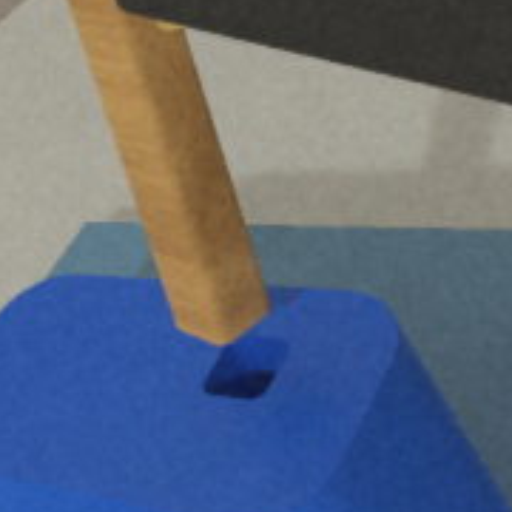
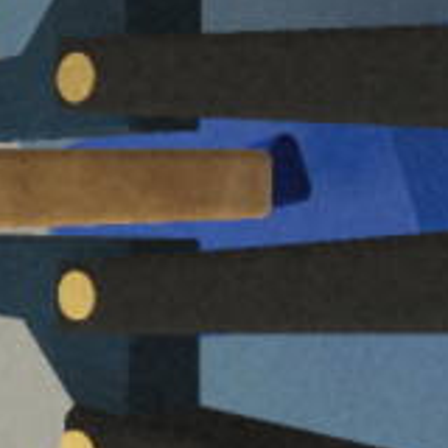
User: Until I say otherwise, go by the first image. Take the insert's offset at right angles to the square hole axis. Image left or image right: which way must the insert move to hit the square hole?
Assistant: Image left
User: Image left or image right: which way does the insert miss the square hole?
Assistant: Image right
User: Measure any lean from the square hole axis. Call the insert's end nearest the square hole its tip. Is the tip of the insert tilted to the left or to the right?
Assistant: The tip is tilted to the left.
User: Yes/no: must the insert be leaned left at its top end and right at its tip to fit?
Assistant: yes
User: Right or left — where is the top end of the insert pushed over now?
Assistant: It is pushed over to the right.
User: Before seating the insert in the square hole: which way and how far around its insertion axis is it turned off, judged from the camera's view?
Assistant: clockwise 12°
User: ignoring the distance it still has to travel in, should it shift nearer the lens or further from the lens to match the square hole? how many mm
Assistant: further from the lens, 2 mm
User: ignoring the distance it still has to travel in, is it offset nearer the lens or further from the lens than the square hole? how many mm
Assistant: nearer the lens, 2 mm
